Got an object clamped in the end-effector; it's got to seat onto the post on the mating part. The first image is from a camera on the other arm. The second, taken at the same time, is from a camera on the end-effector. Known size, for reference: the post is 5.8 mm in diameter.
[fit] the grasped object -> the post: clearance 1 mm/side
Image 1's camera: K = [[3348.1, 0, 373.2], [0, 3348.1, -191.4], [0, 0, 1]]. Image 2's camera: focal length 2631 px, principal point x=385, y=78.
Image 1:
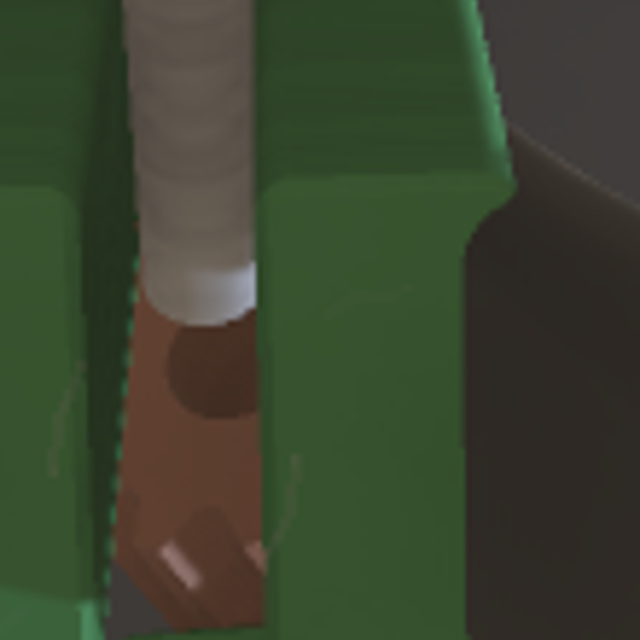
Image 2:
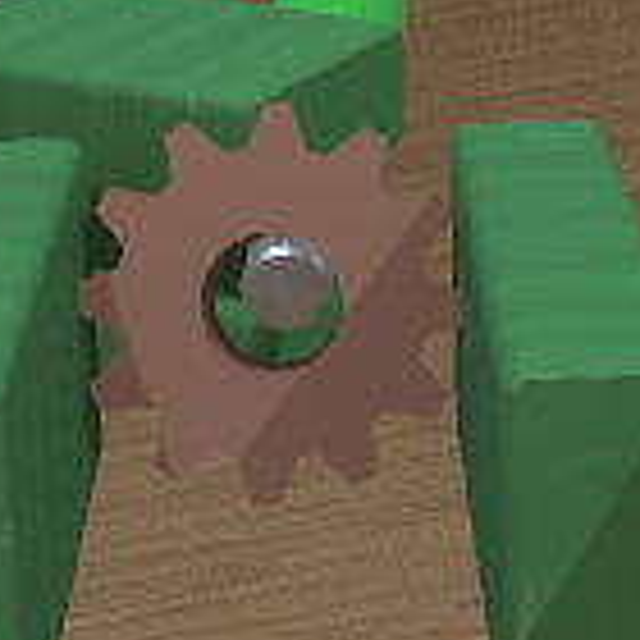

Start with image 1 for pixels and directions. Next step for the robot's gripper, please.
Swing the object's back end 22° left and 3° toward the camera, pivoting on its leading end. Shift the object 2 mm left. Then guide it straight on.
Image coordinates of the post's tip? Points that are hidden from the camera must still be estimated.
x=204, y=284
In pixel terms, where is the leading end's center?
x=240, y=349
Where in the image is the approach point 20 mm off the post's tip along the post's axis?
x=218, y=538
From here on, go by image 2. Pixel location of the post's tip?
x=285, y=291
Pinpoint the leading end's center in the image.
x=278, y=298
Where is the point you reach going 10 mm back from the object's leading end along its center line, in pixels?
x=274, y=301
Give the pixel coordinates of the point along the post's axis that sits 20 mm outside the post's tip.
x=259, y=428
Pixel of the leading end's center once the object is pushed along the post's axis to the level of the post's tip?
x=284, y=268
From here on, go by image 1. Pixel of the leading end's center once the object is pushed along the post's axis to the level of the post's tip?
x=237, y=283
